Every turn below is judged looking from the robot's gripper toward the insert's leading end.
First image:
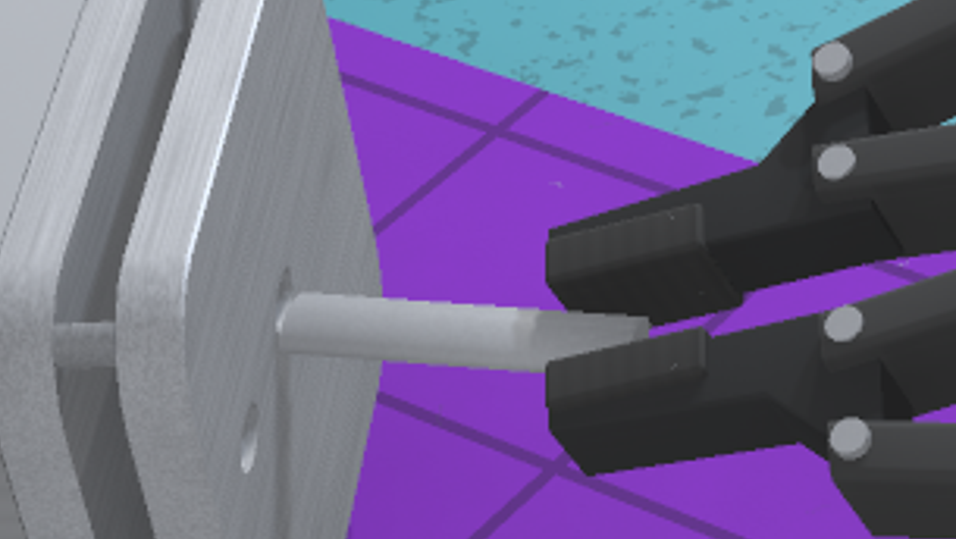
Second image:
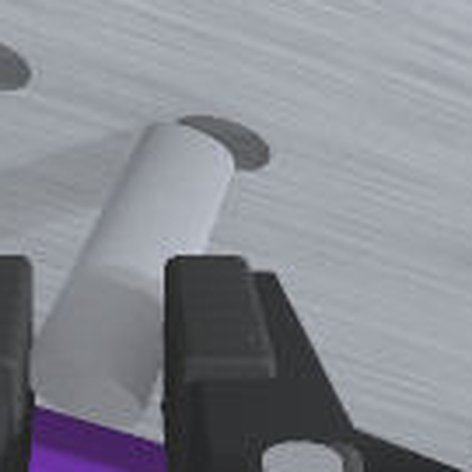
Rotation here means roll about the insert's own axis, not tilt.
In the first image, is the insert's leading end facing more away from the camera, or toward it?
away
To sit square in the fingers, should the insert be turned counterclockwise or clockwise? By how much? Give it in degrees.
19° counterclockwise
